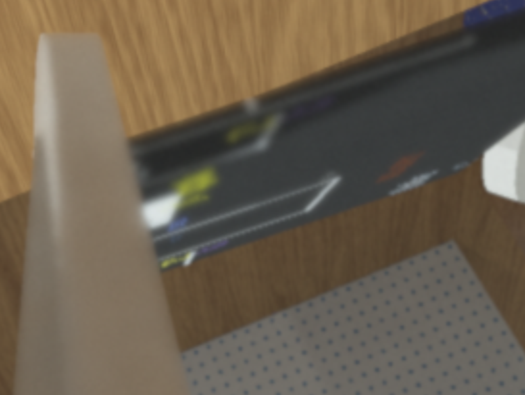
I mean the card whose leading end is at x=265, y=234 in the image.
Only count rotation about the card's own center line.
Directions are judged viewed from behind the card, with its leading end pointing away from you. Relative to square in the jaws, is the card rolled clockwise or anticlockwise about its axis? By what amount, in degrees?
17° anticlockwise
